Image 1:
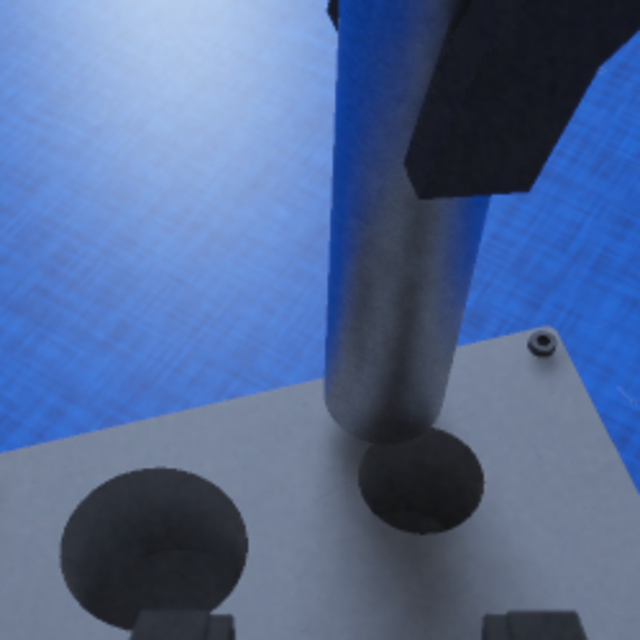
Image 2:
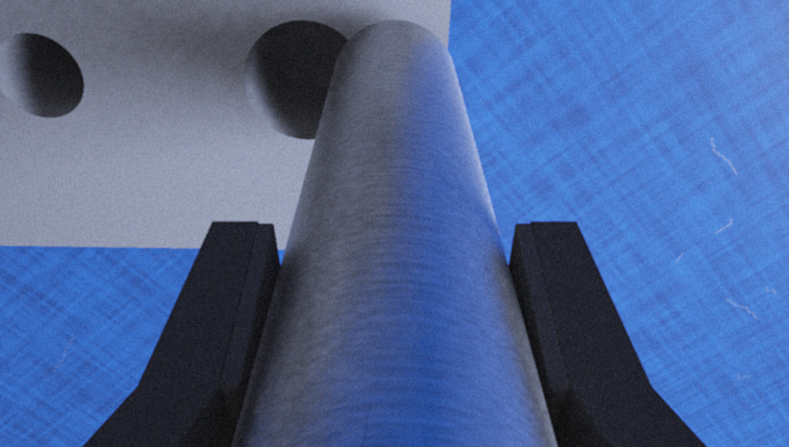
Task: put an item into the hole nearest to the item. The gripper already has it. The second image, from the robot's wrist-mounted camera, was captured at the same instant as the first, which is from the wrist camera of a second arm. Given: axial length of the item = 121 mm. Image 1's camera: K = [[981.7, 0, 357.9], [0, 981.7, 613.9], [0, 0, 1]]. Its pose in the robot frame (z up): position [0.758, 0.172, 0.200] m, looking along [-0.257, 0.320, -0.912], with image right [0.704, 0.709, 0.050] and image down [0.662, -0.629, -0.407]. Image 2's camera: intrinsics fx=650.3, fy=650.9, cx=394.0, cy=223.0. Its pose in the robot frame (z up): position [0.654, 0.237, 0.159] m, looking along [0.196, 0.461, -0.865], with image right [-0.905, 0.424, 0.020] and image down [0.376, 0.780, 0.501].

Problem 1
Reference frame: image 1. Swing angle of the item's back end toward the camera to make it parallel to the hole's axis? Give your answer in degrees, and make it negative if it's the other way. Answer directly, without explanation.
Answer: -1
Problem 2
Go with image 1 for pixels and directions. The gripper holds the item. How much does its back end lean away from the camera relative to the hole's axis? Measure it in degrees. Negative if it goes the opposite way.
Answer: -1
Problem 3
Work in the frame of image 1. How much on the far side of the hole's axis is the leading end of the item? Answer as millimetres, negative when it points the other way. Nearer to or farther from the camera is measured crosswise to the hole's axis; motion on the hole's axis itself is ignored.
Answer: +17.5
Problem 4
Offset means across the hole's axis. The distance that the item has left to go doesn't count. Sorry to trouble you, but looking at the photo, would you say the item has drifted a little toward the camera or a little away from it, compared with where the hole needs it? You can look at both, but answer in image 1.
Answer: away
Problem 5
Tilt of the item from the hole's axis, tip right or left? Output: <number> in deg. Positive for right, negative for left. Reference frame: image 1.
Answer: -1
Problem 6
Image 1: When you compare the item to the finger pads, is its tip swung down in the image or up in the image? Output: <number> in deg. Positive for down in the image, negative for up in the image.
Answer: 0
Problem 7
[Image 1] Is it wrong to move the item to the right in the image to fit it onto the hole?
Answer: No
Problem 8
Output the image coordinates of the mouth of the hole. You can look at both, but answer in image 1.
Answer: x=421, y=478
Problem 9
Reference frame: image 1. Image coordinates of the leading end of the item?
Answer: x=383, y=398
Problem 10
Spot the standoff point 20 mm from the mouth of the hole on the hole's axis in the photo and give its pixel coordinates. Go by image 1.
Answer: x=431, y=427
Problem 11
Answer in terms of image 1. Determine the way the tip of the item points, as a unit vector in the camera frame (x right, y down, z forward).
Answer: [-0.06, 0.39, 0.92]
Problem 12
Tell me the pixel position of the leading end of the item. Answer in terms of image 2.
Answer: x=394, y=79
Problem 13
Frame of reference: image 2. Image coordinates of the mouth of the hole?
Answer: x=305, y=82
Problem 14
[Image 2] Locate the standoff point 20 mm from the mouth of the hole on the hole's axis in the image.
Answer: x=296, y=112
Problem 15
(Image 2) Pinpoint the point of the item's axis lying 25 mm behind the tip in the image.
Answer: x=394, y=118
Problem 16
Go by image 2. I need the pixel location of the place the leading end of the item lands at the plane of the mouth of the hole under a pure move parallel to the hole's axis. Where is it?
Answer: x=394, y=74
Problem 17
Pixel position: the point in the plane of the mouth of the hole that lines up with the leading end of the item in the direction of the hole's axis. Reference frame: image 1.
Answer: x=381, y=408
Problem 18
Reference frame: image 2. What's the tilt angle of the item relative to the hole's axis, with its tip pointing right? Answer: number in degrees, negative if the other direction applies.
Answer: +1
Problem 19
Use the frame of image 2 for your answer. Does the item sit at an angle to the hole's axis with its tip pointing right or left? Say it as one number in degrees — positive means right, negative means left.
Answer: +1
